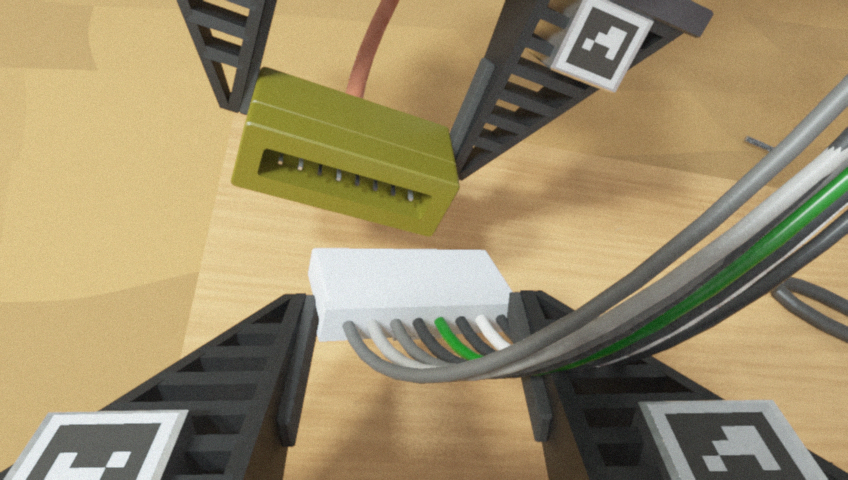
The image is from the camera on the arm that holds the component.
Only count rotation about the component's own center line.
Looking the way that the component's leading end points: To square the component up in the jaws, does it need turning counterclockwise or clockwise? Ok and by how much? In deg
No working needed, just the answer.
14.8 degrees counterclockwise

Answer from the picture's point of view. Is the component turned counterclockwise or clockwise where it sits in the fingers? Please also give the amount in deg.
14.8 degrees clockwise

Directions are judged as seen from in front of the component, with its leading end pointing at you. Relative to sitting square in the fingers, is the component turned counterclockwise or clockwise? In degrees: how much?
14.8 degrees counterclockwise

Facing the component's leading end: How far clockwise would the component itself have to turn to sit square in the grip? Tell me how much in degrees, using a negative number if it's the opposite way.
14.8
